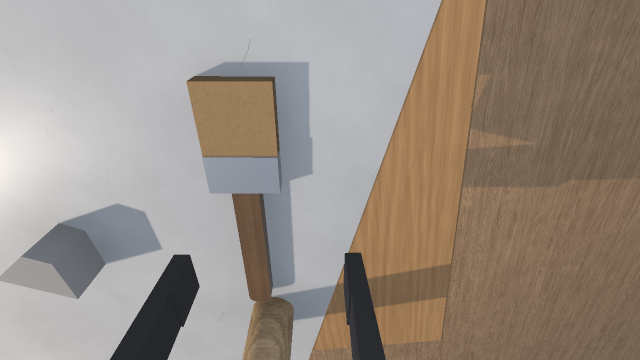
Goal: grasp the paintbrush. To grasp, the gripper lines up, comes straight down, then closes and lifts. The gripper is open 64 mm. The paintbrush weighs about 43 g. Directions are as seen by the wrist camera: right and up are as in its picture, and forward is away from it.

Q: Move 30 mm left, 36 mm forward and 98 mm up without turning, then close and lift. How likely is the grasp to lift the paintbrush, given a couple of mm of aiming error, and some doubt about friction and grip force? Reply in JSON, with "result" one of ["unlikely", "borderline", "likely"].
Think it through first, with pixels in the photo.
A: Open fingertips: [166, 73] and [283, 71]
Their height above the table: 5 mm
Way in: clear.
The fingers overlap it by 7 mm from their tips.
Width at the pads: 44 mm
Once gripped, the pads press on it head-on.
Weight: about 43 g
Center of mass: [247, 188], 70 mm horizontally from the middle of where it's gripped
The pads can hold that.
Answer: {"result": "likely"}

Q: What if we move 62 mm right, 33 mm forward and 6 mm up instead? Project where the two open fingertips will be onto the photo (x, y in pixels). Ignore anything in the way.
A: [335, 241] and [455, 240]

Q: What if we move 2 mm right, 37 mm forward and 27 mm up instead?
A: [225, 202] and [341, 201]
